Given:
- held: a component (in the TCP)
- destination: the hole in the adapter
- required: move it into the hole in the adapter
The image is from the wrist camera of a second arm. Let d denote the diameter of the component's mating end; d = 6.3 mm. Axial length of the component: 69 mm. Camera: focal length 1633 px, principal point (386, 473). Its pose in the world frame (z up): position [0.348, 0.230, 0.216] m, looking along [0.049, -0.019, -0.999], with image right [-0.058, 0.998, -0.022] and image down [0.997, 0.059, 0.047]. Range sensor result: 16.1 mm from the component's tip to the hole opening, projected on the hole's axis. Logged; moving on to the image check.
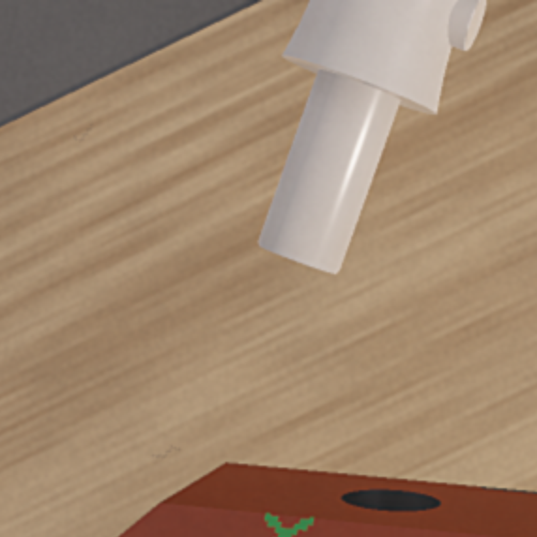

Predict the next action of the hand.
Tilt the component's rear end 17° to the left and 2° nearer to the camera, pivoting on its leading end. Shift the component 8 mm to the right and 7 mm nearer to the camera. Then guide it straight in.

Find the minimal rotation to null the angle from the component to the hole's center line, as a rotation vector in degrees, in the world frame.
[3, 3, 17]

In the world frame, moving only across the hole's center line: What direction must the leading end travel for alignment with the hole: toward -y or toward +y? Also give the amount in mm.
+y, 8 mm

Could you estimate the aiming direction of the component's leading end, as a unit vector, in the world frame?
[0.95, -0.29, -0.09]

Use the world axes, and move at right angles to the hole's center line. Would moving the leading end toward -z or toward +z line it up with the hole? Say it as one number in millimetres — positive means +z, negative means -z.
+6
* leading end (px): (297, 259)
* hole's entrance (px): (391, 500)
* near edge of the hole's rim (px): (392, 511)
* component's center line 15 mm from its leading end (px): (367, 61)
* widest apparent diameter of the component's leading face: 86 px
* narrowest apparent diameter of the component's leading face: 4 px
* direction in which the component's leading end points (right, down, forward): [-0.34, 0.93, 0.15]
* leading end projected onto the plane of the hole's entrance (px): (288, 475)
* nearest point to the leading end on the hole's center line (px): (404, 272)
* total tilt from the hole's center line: 17°
